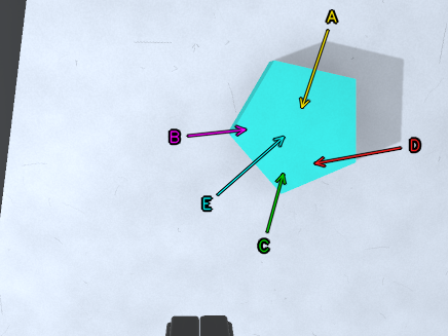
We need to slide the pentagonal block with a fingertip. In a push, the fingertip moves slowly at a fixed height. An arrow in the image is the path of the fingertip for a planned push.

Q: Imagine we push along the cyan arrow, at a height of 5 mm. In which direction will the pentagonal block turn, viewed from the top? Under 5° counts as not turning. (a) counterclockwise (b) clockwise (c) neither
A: c
